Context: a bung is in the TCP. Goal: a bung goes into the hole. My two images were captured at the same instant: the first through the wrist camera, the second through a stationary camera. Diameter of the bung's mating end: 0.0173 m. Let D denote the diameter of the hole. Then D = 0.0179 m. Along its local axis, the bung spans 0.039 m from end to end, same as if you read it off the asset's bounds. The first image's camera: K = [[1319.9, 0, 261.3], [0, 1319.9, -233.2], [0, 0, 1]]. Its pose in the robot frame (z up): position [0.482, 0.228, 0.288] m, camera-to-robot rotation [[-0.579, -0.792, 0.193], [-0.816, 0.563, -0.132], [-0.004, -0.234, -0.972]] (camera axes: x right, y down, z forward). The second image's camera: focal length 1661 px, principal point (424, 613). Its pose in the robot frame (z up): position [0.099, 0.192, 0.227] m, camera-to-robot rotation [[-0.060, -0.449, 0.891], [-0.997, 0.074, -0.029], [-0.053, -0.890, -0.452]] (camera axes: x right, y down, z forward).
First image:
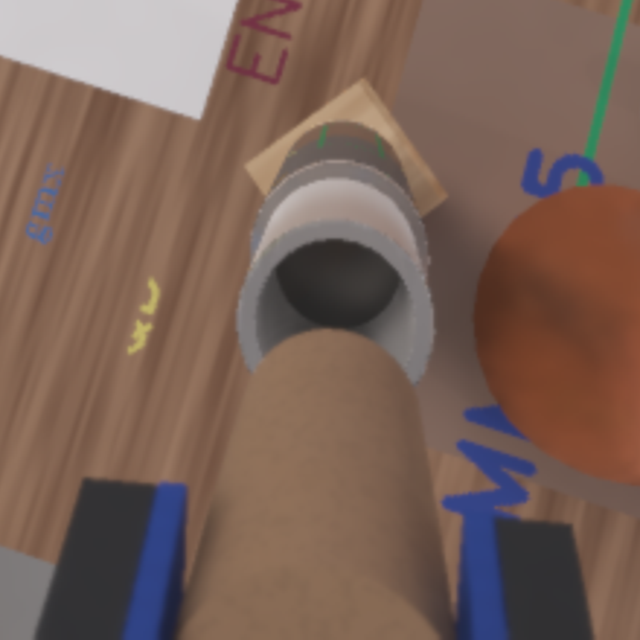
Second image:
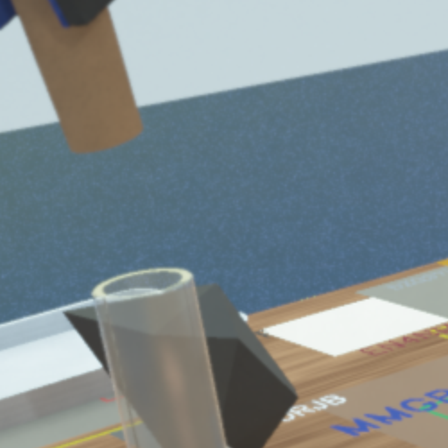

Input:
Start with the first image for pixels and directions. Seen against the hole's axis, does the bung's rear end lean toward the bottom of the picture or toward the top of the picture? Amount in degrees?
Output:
9 degrees down
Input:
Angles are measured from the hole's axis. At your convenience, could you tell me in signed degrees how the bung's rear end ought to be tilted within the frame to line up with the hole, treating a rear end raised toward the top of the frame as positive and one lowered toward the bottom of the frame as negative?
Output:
+9°
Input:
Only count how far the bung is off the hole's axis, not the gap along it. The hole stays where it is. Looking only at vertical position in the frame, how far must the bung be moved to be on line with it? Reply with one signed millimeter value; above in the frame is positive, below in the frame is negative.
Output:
+1.5 mm
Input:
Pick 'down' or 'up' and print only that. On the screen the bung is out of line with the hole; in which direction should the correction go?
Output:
up
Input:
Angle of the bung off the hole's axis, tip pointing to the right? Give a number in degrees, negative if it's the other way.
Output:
1
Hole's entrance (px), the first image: (335, 322)
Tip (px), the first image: (330, 420)
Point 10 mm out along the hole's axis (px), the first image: (334, 344)
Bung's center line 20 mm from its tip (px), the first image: (322, 546)
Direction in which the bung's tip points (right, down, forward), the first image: [0.08, 0.04, 1.00]
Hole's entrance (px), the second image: (142, 283)
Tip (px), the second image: (106, 138)
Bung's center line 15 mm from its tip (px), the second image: (82, 66)
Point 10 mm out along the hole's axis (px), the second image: (132, 237)
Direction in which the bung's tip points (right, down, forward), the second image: [0.22, 0.81, 0.55]
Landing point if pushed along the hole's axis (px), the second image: (137, 285)
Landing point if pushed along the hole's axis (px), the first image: (335, 336)
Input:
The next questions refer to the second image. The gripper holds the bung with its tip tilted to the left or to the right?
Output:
The tip is tilted to the right.
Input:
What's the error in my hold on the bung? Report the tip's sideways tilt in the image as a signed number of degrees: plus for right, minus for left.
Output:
7°
